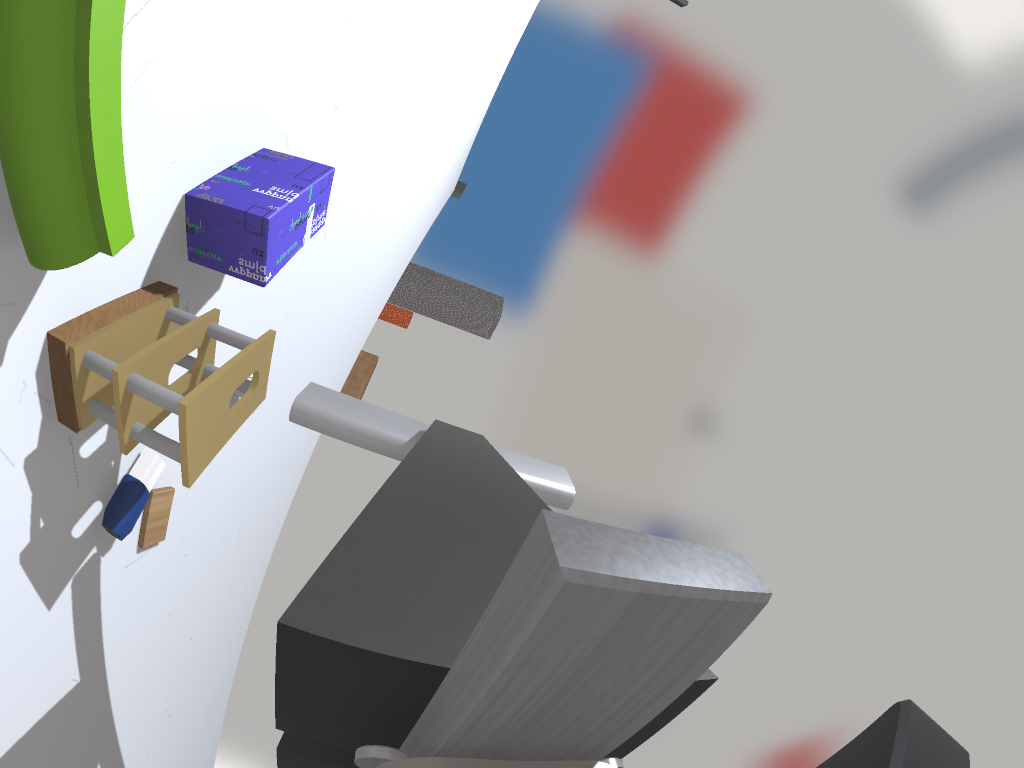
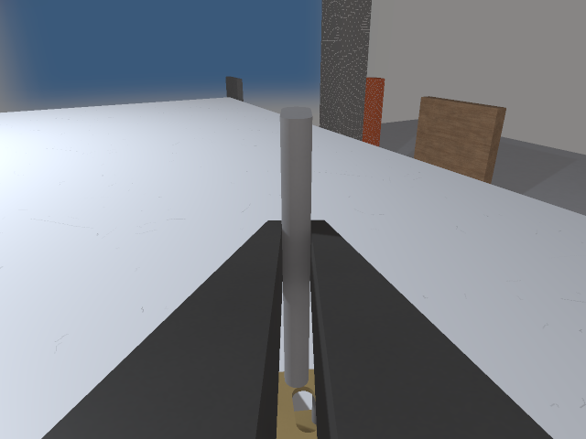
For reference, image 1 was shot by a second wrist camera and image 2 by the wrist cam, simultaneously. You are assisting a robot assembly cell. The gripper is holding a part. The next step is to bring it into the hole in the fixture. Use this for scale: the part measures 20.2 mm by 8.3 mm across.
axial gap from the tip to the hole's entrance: 1.9 cm

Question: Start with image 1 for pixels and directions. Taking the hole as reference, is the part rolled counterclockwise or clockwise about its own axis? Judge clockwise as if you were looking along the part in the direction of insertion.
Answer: clockwise
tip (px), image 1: (301, 400)
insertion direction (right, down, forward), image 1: [-0.92, -0.33, -0.23]
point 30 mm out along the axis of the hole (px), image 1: (329, 425)

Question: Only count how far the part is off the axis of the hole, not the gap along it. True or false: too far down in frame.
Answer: False

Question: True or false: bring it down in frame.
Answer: True
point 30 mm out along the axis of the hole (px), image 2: (306, 345)
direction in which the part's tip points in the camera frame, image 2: [0.01, 0.91, 0.41]

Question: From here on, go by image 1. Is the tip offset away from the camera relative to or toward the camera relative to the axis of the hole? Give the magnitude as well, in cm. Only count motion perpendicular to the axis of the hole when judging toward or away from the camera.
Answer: 0.0 cm
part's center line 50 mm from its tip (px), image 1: (452, 454)
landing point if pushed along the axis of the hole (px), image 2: (296, 403)
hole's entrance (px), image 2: (305, 408)
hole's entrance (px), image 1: (244, 392)
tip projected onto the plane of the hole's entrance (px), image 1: (248, 380)
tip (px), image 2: (296, 365)
